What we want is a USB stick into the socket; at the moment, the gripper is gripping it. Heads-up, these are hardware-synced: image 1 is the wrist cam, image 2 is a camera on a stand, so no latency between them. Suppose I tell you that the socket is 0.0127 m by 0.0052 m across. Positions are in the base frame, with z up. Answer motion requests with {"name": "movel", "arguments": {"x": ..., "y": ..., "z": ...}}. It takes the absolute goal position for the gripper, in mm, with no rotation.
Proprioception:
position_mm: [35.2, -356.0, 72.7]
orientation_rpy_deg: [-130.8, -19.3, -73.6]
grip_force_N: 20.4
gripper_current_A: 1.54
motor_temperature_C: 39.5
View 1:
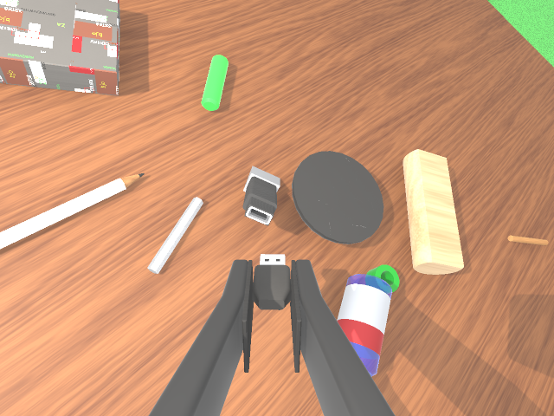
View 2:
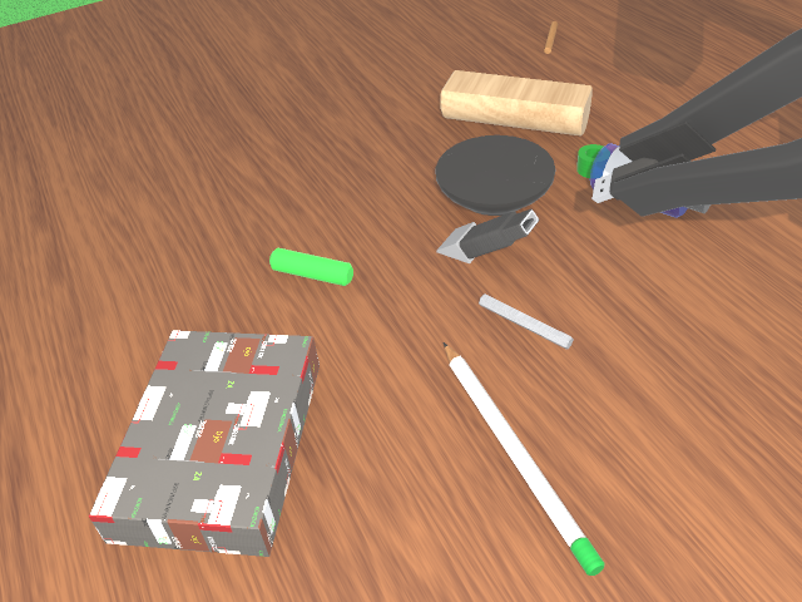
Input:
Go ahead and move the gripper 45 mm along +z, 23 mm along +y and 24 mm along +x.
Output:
{"name": "movel", "arguments": {"x": 59.2, "y": -333.0, "z": 117.7}}
